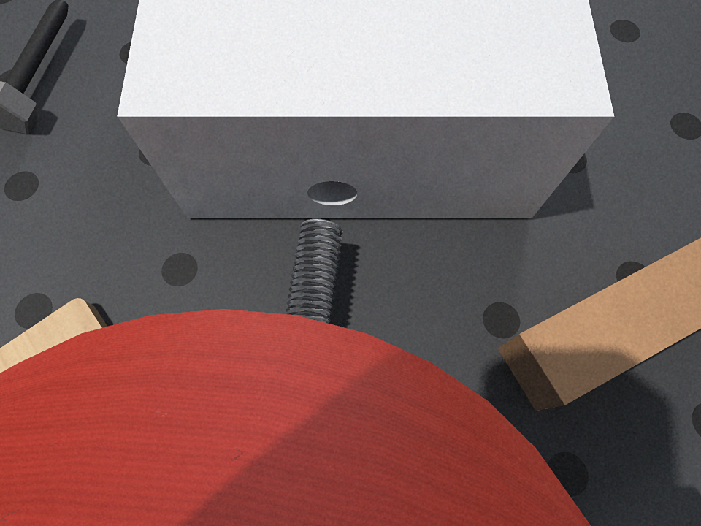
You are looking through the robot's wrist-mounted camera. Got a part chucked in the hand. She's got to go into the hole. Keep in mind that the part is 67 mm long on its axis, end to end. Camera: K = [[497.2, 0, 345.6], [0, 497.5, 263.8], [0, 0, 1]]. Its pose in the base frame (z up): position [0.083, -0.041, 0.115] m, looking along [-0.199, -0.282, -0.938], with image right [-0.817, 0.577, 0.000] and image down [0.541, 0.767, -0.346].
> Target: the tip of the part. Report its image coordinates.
[321, 227]
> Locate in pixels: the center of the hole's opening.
[332, 193]
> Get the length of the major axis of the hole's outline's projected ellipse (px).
50 px
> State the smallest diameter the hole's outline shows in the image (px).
24 px
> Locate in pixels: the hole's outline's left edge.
[307, 193]
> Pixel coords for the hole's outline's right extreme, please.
[357, 194]
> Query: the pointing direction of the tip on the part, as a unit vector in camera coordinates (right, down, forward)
[0.13, -0.93, 0.35]
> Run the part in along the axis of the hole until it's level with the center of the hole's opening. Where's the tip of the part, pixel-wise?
[322, 198]
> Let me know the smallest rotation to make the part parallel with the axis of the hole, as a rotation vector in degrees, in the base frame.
[0, 0, 7]
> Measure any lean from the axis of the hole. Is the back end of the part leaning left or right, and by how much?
Left, 7.2°
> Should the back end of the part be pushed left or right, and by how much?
Right, 7.2°
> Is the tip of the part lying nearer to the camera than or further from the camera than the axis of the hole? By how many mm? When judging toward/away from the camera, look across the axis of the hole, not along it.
further, 2 mm
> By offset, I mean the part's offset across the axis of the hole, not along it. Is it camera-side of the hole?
No.
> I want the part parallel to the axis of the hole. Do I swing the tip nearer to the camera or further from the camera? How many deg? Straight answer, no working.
nearer, 0.2°
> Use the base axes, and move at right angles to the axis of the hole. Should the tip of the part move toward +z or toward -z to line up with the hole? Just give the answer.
+z
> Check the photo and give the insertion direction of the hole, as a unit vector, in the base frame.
[-0.58, -0.82, 0.00]
